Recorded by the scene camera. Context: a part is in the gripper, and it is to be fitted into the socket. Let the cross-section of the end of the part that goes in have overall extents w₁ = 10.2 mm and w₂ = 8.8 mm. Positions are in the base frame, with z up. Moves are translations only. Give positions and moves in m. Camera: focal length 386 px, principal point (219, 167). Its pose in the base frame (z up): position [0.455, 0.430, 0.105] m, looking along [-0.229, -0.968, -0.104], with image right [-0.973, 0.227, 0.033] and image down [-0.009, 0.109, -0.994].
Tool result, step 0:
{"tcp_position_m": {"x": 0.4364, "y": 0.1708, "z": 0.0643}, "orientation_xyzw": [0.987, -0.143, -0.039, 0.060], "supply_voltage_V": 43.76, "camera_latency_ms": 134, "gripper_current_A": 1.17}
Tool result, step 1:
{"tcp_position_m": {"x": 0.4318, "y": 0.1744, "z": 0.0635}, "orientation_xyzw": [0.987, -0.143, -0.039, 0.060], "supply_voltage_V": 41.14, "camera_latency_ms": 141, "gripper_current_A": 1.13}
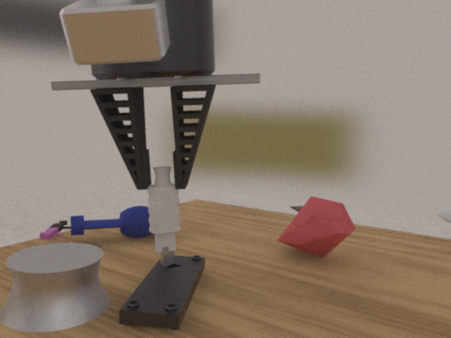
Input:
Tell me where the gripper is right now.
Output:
{"x": 0.4318, "y": 0.1744, "z": 0.0635}
